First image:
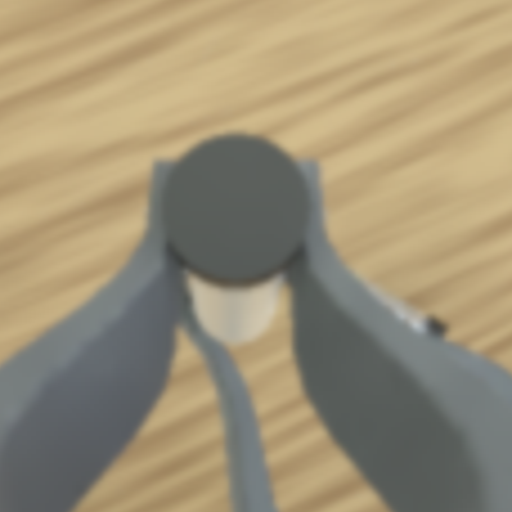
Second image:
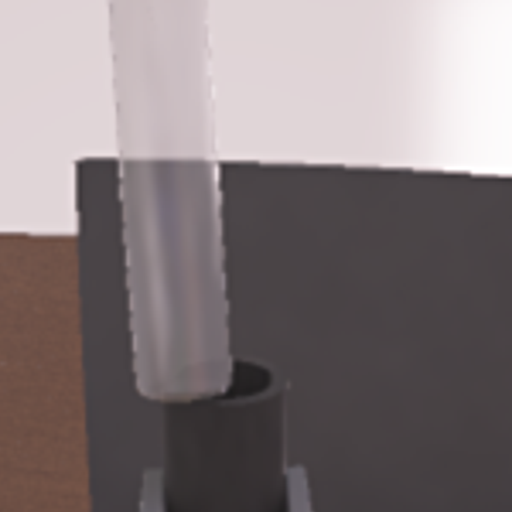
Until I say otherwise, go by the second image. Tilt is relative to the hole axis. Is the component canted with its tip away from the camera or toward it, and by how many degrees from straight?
Tip toward the camera, 9°

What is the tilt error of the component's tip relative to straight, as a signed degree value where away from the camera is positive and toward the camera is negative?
-9°

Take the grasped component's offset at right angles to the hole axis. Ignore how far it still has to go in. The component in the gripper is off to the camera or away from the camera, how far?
To the camera, 6 mm.

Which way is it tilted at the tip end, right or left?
right

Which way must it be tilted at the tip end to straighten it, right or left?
left

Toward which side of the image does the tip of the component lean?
Right

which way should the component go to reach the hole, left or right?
right
